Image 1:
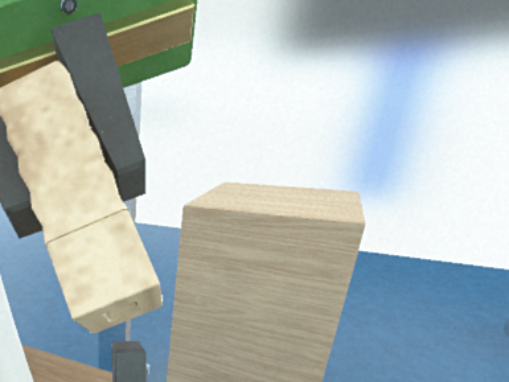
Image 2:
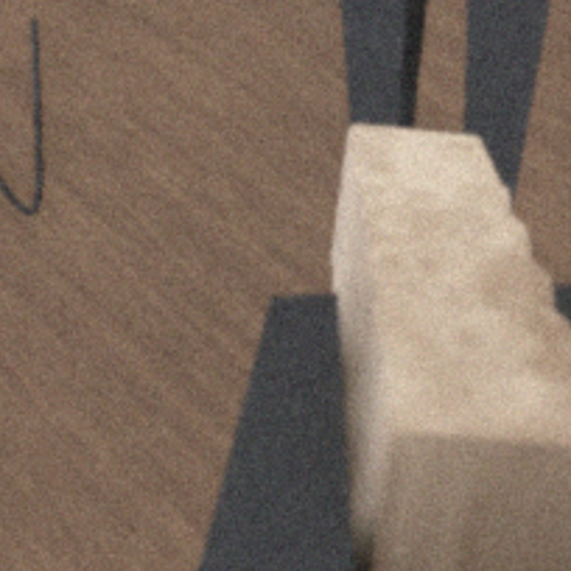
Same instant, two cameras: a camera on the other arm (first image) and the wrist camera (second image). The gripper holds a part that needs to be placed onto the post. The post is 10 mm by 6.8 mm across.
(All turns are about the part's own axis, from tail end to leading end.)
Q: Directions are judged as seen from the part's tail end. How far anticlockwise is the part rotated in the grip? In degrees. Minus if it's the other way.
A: -9

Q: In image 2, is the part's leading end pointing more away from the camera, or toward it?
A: Away

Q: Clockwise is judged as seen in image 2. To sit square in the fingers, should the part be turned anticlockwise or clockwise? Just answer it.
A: Anticlockwise
